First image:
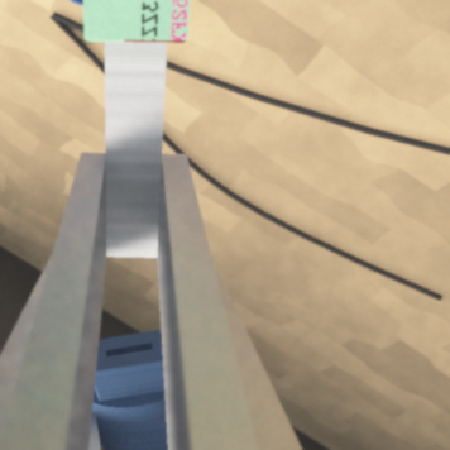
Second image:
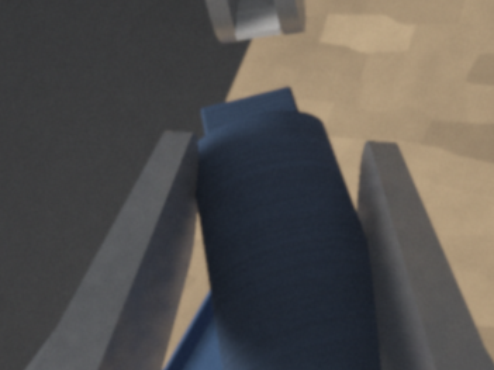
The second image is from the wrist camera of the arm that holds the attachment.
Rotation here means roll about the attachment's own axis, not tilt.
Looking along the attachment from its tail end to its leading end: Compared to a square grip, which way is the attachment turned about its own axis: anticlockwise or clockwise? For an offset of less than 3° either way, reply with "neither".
anticlockwise
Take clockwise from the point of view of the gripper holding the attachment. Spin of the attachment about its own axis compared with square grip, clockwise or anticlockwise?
anticlockwise
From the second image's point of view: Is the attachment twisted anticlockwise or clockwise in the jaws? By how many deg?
11° anticlockwise
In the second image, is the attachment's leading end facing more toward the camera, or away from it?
away
